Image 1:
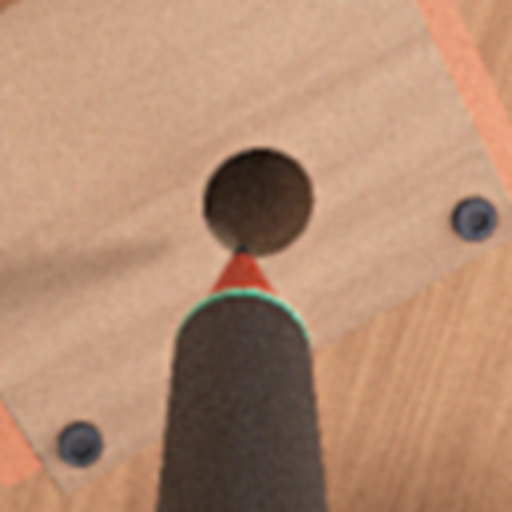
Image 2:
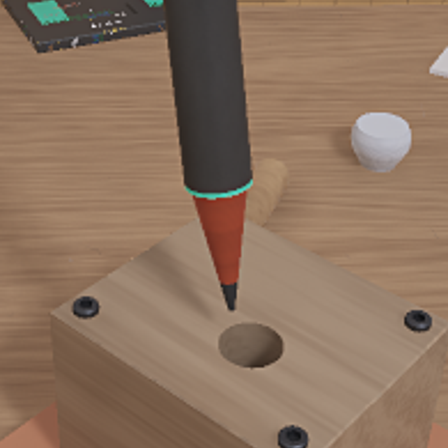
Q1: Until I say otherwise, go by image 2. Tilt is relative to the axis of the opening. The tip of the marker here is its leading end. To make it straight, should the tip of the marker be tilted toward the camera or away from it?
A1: The tip should be tilted 8° away from the camera.

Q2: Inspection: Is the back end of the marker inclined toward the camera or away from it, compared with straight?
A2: The back end is inclined 8° away from the camera.

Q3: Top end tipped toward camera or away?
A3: away

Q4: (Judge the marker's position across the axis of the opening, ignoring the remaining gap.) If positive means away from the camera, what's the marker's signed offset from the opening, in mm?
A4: +1.7 mm

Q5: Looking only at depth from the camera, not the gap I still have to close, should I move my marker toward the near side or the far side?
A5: Toward the near side.

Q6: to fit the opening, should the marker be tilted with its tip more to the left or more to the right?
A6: left

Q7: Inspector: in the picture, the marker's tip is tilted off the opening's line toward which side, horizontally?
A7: Right

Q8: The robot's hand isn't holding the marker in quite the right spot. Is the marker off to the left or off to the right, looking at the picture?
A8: It's off to the left.
